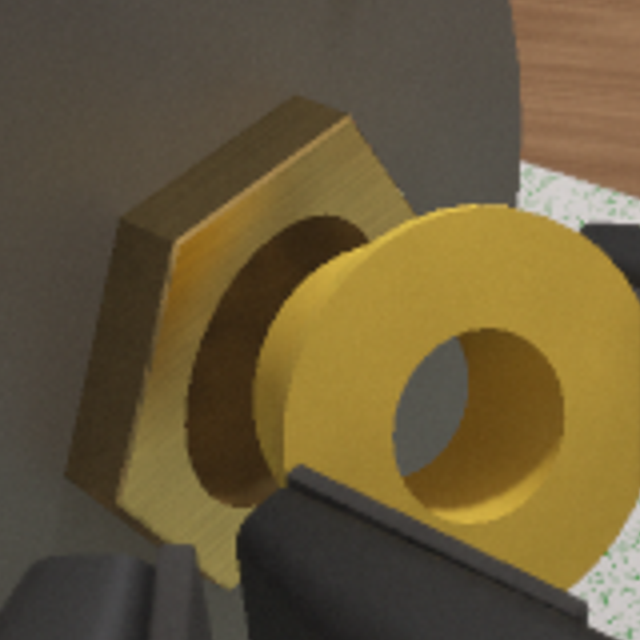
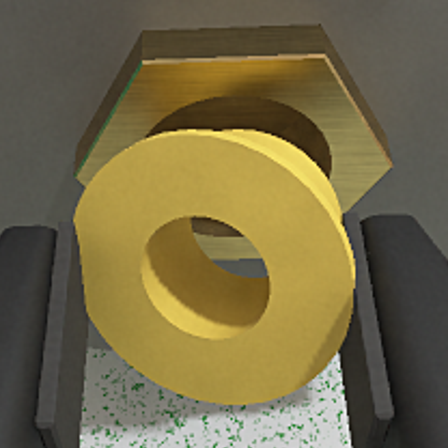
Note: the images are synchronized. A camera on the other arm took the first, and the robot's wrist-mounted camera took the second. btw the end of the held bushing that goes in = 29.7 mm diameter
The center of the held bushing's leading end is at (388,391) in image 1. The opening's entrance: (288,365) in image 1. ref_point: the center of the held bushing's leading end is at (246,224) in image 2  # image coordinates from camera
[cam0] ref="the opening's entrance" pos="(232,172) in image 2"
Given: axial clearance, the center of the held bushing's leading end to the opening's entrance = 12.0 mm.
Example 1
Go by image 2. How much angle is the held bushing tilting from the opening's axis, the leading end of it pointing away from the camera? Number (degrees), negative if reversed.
26

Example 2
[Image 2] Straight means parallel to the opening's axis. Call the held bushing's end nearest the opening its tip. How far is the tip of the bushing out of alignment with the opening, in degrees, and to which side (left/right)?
19 degrees, right

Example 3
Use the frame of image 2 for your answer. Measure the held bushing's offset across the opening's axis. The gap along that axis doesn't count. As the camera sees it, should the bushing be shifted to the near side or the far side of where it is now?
the far side

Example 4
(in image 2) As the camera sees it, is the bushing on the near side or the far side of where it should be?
the near side

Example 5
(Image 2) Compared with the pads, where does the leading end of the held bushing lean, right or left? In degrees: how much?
20 degrees right
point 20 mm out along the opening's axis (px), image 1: (443,435)
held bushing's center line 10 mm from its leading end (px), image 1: (434,409)
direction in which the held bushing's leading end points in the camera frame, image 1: [-0.46, -0.30, 0.84]
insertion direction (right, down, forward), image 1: [-0.80, -0.42, 0.43]
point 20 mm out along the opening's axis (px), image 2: (238,269)
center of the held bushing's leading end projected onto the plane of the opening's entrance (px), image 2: (242,168)
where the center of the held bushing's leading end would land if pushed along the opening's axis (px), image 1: (297,350)
